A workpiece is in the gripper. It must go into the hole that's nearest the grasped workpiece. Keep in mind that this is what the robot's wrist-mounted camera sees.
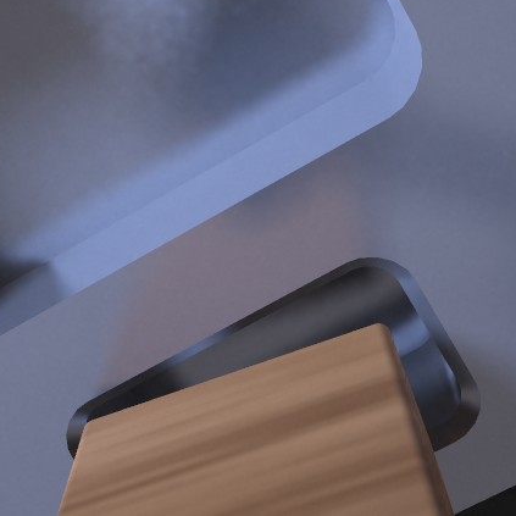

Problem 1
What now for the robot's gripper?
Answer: Roll the workpiece 10° counterclockwise, as seen from its tail end. Then guide it straight in.
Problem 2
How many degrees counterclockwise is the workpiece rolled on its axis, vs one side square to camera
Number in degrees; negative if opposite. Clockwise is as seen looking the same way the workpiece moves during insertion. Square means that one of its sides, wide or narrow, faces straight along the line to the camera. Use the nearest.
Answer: +20
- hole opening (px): [272, 422]
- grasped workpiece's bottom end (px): [257, 435]
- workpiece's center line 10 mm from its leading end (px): [258, 485]
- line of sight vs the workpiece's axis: 33°
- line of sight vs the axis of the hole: 32°
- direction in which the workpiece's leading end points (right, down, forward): [-0.01, -0.30, 0.95]
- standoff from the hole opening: 3.4 mm
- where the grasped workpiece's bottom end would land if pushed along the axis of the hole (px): [257, 420]
